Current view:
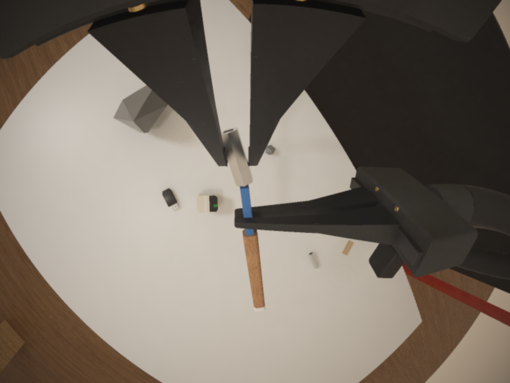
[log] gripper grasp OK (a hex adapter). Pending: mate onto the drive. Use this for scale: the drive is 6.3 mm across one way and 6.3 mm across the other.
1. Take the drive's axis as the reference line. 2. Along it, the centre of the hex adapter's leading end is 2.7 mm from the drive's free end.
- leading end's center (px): (244, 182)
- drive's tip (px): (244, 186)
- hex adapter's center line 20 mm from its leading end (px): (236, 156)
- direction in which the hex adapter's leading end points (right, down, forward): [0.26, 0.85, 0.46]
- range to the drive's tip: 16.3 cm
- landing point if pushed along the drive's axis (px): (245, 185)
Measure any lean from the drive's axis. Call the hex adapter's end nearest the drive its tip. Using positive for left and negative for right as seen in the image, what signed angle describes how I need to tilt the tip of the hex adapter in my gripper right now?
10°
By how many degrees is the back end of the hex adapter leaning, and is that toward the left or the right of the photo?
10°, toward the left.
